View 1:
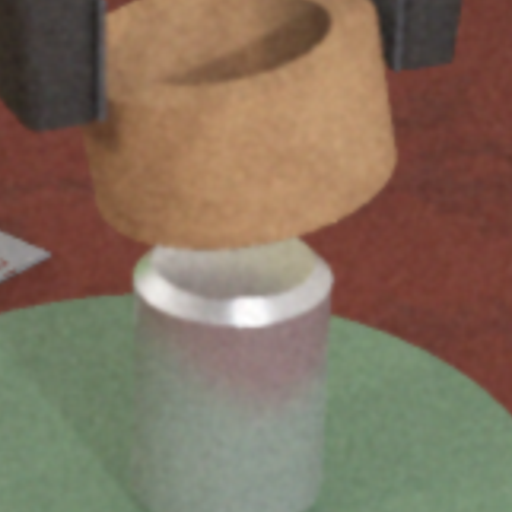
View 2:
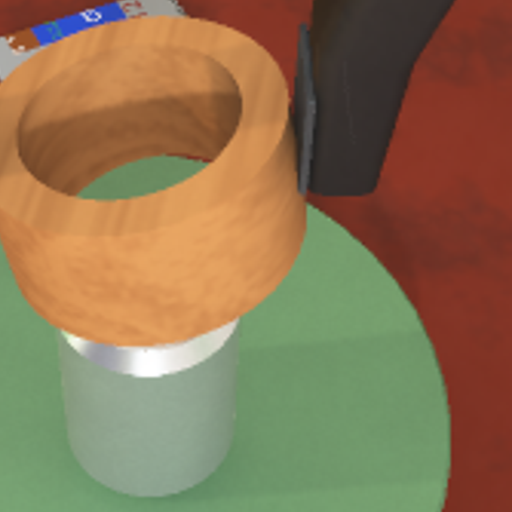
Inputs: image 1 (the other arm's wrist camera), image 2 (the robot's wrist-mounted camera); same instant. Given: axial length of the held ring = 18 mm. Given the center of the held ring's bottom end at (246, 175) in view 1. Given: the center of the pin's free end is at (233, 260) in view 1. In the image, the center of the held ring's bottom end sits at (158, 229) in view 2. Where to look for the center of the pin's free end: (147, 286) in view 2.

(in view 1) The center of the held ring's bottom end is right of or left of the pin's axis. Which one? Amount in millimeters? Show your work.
Leading end at (246, 175), pin at (233, 260)
Gap along the axis ≈ 10.9 mm
Pushed straight on, it lands at (244, 258)
Its miss has a component of 10.3 px right
Scale that way ≈ 8.48 px/mm
Offset = 10.3 / 8.48 = 1.2 mm
Answer: right, 1.2 mm
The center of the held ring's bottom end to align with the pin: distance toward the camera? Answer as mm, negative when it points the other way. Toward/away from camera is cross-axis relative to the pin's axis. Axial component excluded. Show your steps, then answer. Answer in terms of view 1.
View 1: leading end at (246, 175), pin at (233, 260)
View 2: leading end at (158, 229), pin at (147, 286)
Let g be the gap along the axis, d the offset away from view 1's camera, and s the offset to the right in view 1
s ≈ 1.2 mm
In view 1 it looks 9.9 mm out along the axis: 0.88 g + 0.47 d = 9.9
In view 2 it looks 1.4 mm across the axis (right is positive): 0.46 d + 0.89 s = 1.4
Solving: g = 10.9 mm, d = 0.7 mm
Answer: 0.7
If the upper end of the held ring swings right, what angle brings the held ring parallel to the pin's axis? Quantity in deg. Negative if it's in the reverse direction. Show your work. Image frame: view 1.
Leading end at (246, 175)
10 mm back along its center line: (233, 98)
If it were straight, that would be at (249, 97)
The difference has a component of 15.8 px left
At about 8.76 px/mm, that's 15.8 / 8.76 = 1.8 mm
Its upper end leans asin(1.8 / 10) = 10° that way, so its leading end points right
Answer: 10
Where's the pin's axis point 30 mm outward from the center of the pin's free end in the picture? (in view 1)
(240, 25)
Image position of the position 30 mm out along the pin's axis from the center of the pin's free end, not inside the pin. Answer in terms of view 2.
(143, 115)
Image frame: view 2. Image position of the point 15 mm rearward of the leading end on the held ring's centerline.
(133, 136)
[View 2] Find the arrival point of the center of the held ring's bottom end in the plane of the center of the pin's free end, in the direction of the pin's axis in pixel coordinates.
(158, 286)
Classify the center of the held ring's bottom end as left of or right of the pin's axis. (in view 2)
right
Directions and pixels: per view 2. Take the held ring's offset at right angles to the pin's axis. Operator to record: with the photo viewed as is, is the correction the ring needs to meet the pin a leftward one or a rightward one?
Leftward
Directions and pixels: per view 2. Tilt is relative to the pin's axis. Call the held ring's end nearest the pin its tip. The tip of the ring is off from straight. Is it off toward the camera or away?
toward
